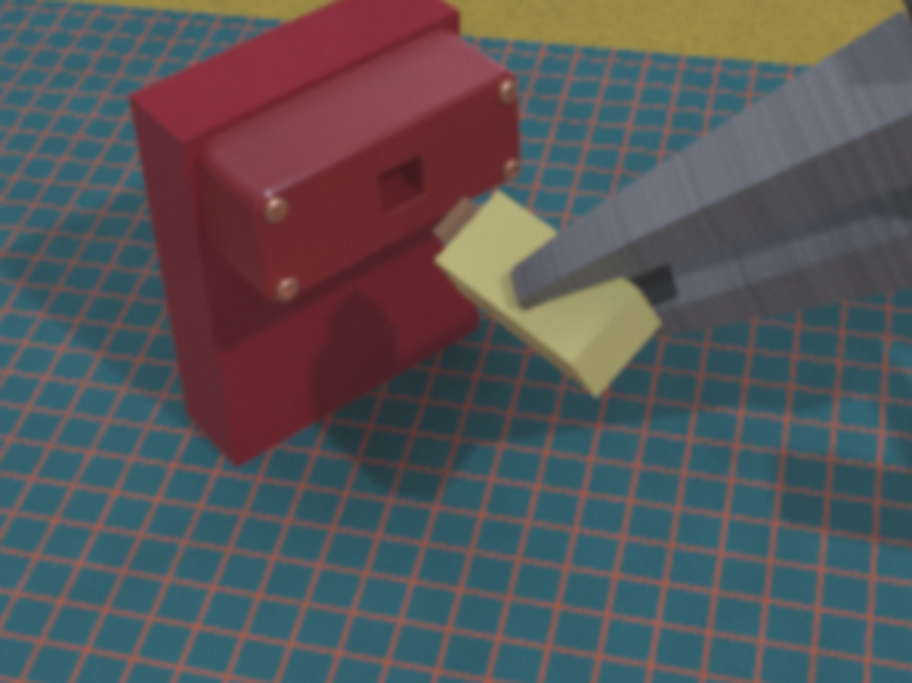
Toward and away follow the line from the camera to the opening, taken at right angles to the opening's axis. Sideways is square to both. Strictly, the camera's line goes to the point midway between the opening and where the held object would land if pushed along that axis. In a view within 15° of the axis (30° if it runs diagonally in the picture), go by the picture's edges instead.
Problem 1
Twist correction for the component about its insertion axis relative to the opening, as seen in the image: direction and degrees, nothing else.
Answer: clockwise 26°
